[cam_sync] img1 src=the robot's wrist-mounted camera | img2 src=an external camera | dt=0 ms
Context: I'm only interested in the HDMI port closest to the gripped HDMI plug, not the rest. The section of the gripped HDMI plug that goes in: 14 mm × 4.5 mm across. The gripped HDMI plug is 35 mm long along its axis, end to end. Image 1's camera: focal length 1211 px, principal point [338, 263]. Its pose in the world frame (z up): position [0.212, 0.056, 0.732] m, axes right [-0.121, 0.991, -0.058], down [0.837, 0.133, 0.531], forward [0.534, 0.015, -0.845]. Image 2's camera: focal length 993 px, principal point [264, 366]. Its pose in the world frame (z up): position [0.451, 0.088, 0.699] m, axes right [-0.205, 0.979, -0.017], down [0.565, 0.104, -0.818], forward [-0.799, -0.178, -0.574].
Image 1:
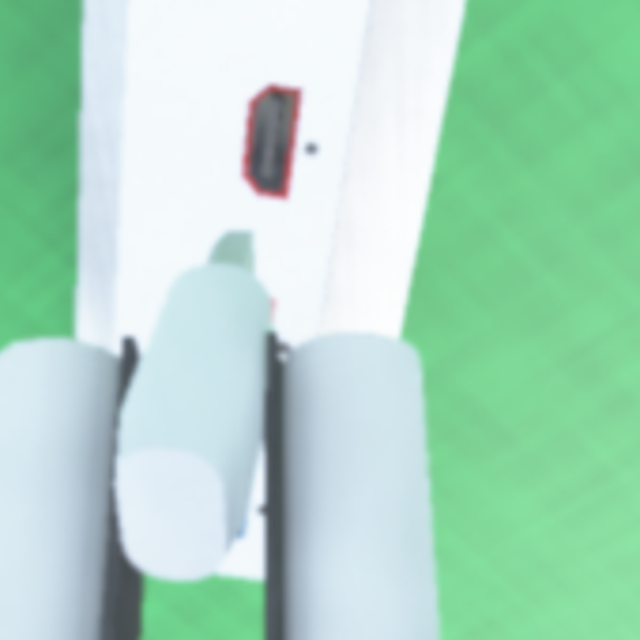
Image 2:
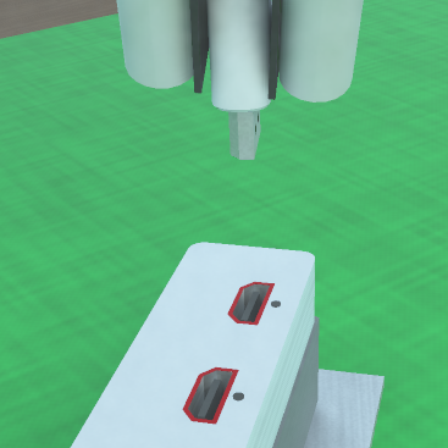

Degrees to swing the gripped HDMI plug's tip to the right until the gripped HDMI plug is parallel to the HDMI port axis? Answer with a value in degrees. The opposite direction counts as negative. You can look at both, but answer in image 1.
-1
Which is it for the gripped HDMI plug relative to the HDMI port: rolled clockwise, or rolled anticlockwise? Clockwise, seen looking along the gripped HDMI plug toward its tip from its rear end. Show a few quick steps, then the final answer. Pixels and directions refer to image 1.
Across its tip, its midline runs from [214, 286] to [257, 287]
Matched to the HDMI port, that would run from [214, 283] to [257, 290]
So it's rolled about 8° anticlockwise
Final answer: anticlockwise
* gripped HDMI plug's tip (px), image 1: [235, 287]
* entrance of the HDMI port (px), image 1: [270, 142]
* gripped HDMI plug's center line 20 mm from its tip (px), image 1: [203, 402]
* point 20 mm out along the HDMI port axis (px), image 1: [251, 221]
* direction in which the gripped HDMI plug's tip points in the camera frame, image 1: [0.07, -0.50, 0.86]
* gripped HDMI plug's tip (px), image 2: [245, 146]
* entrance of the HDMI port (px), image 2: [250, 302]
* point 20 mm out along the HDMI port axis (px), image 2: [247, 212]
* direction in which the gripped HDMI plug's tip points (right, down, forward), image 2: [0.03, 0.84, 0.54]
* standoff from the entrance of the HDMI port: 33.5 mm
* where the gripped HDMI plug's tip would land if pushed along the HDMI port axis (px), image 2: [250, 302]
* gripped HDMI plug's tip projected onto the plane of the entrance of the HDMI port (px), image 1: [270, 143]
